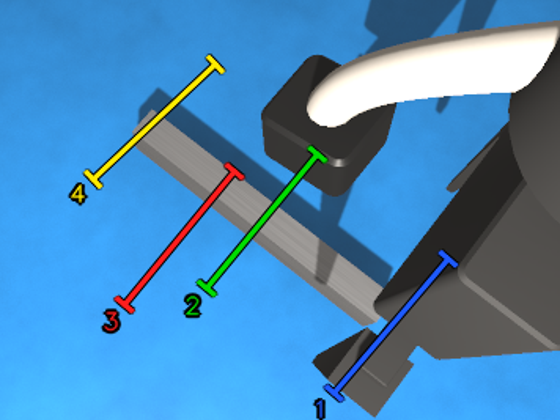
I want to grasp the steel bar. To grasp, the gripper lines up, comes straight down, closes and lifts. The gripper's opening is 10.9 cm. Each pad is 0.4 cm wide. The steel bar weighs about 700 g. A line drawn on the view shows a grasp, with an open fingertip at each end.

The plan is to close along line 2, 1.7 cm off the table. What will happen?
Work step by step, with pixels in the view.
Open fingertips: (206, 288) and (317, 154)
Way in: clear.
The fingers overlap it by 0.9 cm from their tips.
Width at the pads: 1.8 cm
Once gripped, the pads press on it head-on.
Weight: about 700 g
Center of mass: (257, 218), 0.3 cm horizontally from the middle of where it's gripped
The pads can hold that.
Answer: It's held firmly, and lifts cleanly.
